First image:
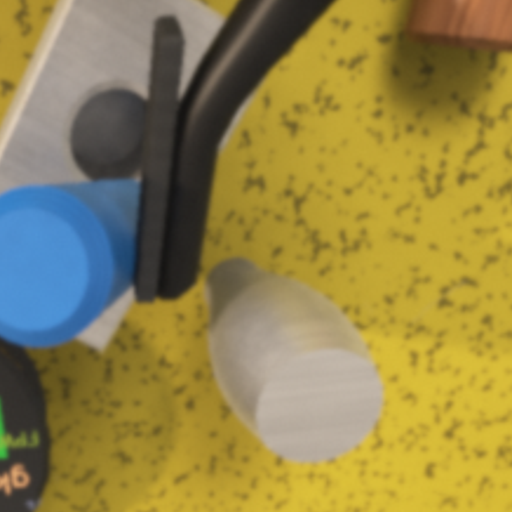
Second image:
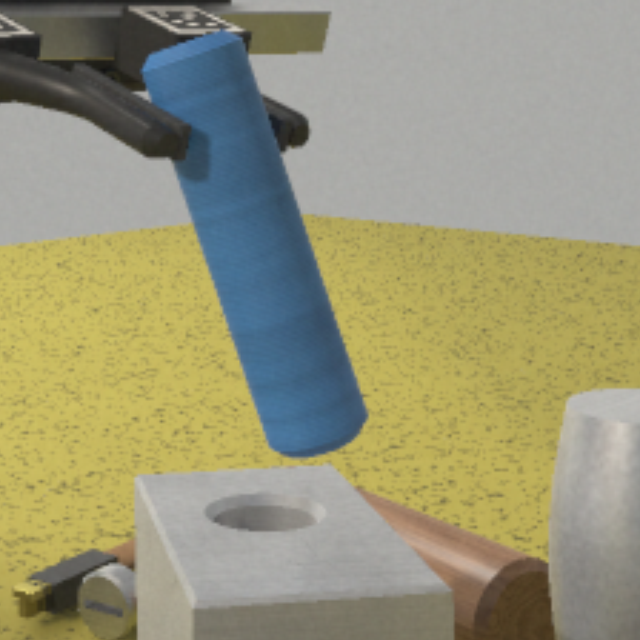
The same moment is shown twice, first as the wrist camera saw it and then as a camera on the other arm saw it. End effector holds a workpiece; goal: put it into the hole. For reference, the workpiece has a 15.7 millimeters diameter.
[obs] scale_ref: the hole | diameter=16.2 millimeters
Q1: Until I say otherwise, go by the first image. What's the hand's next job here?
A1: Tilt the workpiece's rear end 15° right and 9° down in the image, pivoting on its tip. Move the workpiece 1 mm left and 12 mm up in the image. Then slide it straight in.
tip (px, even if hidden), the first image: (127, 228)
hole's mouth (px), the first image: (116, 140)
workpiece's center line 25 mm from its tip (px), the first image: (100, 240)
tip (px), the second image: (322, 442)
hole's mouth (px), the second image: (265, 511)
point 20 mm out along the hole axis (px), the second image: (263, 385)
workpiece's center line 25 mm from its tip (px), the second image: (269, 285)
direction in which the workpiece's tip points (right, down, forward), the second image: [0.32, 0.94, 0.05]
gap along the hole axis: 13 mm
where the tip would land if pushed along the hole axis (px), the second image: (323, 529)
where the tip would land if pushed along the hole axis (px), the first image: (119, 211)
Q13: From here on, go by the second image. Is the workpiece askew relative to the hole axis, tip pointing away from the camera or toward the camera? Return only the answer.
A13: away
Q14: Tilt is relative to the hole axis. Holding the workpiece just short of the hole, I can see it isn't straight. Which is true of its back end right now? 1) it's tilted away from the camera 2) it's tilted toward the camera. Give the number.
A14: 2
